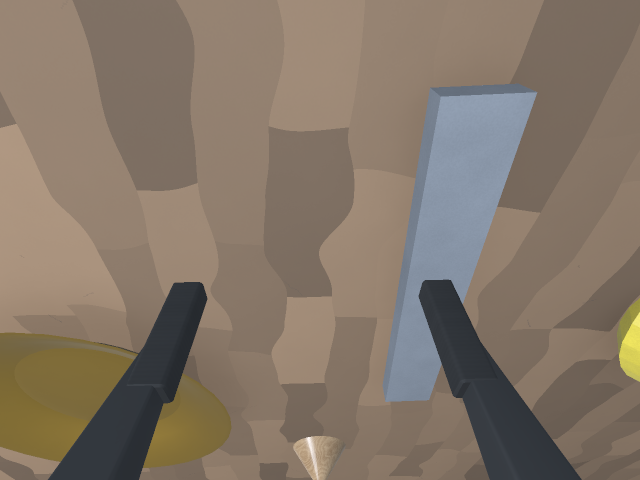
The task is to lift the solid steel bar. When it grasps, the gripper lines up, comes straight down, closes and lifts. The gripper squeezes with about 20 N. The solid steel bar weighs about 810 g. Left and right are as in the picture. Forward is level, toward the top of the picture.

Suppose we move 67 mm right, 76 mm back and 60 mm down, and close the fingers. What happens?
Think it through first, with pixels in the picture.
Open fingertips: (376, 303) and (481, 302)
Their height above the table: 10 mm
Way in: clear.
The fingers overlap it by 3 mm from their tips.
Width at the pads: 34 mm
Once gripped, the pads press on it head-on.
Weight: about 810 g
Center of mass: (429, 296), 2 mm horizontally from the middle of where it's gripped
The pads can hold that.
Answer: It's held firmly, and lifts cleanly.
